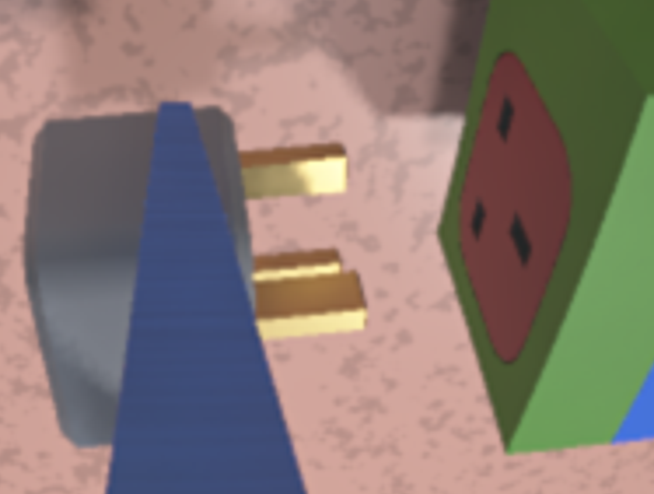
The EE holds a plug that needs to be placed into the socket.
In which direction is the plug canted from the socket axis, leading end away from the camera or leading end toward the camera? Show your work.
If it were straight, the plug would be seen about 77° from end-on
It's seen about 81° from end-on
Its tail end leans 81 - 77 = 4° away from the camera, so its leading end points toward the camera
Answer: Toward
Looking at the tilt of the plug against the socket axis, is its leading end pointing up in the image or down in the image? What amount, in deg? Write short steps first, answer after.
Leading end at (353, 262)
30 mm back along its center line: (154, 281)
If it were straight, that would be at (153, 265)
The difference has a component of 15.7 px down in the image
At about 6.73 px/mm, that's 15.7 / 6.73 = 2.3 mm
Its tail end leans asin(2.3 / 30) = 4° that way, so its leading end points up in the image
Answer: Up, 4°
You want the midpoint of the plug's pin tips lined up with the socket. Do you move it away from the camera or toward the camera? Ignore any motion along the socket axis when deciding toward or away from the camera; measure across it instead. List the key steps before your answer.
Leading end at (353, 262), socket at (507, 208)
Gap along the axis ≈ 27.9 mm
Pushed straight in, it lands at (525, 255)
Its miss has a component of 17.3 px toward the camera
Scale that way ≈ 2.3 px/mm
Offset = 17.3 / 2.3 = 7.5 mm
Answer: Away
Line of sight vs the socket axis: 69°
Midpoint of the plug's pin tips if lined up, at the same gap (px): (342, 213)
